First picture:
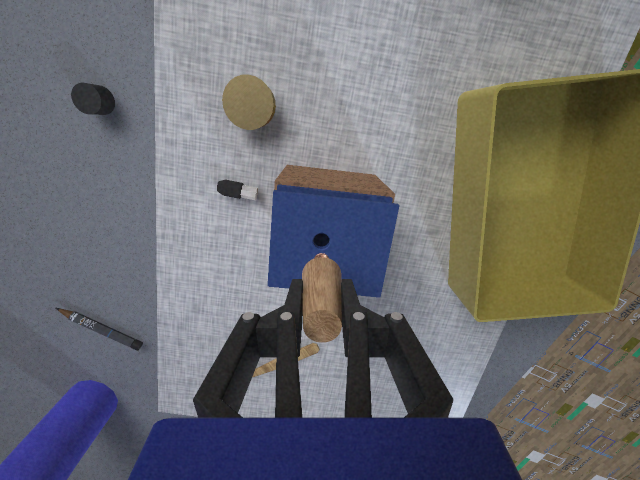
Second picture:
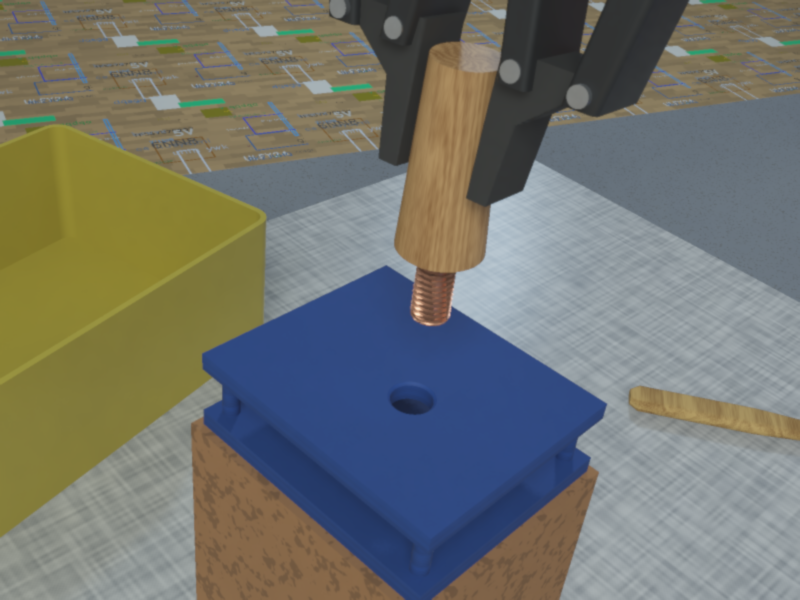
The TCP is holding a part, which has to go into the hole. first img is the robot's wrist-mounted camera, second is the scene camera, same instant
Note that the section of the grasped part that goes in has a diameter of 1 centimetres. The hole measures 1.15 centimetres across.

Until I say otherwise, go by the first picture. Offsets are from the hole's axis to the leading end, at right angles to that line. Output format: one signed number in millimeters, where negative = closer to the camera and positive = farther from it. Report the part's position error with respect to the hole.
2.5
